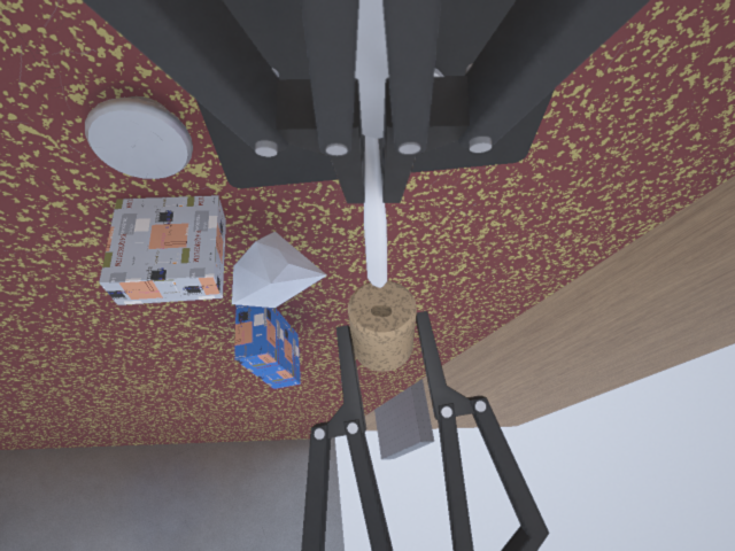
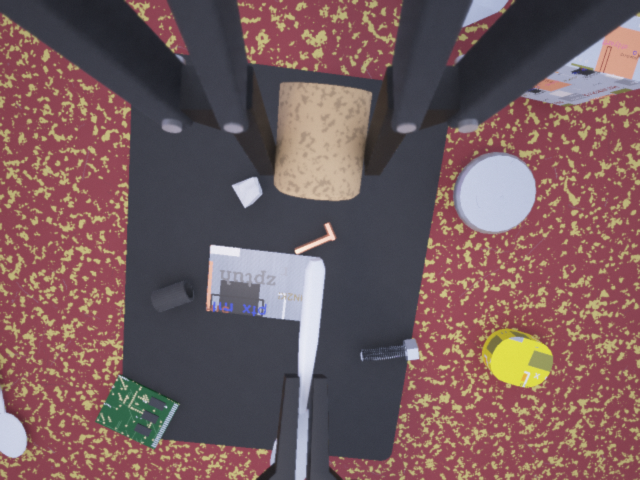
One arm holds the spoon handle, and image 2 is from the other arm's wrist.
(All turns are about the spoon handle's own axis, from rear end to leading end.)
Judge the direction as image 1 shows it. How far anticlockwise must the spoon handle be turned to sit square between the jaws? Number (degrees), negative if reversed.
27

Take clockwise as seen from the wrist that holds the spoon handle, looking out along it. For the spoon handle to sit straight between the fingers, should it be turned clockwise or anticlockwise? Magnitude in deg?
27 degrees anticlockwise
